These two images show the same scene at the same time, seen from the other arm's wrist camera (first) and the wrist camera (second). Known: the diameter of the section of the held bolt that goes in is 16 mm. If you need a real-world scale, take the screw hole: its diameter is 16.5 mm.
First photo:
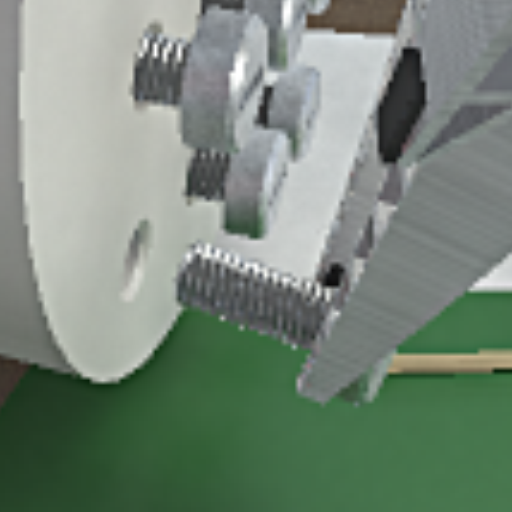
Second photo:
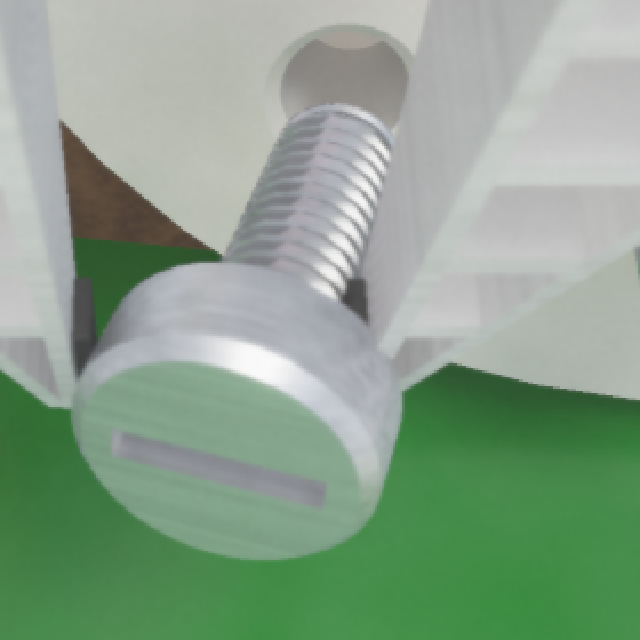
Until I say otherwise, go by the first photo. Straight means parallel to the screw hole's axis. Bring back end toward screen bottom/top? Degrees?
Toward screen top, 6°

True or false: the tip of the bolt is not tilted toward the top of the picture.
False

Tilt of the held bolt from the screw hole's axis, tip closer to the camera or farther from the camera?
Farther

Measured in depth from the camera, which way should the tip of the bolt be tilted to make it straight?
Toward the camera
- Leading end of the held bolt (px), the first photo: (188, 272)
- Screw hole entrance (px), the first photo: (136, 260)
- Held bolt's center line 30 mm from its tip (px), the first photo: (305, 314)
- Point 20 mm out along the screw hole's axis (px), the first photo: (217, 279)
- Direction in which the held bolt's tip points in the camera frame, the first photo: [-0.87, -0.31, 0.39]
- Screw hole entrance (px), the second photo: (343, 101)
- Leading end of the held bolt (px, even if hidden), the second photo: (338, 159)
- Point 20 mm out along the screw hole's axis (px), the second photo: (335, 196)
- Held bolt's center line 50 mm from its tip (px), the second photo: (218, 463)
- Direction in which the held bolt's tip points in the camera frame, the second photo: [0.32, -0.75, 0.58]
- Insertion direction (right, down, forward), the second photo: [0.15, -0.77, 0.61]
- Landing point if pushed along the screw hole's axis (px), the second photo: (344, 100)
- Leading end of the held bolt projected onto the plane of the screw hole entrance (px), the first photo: (136, 259)
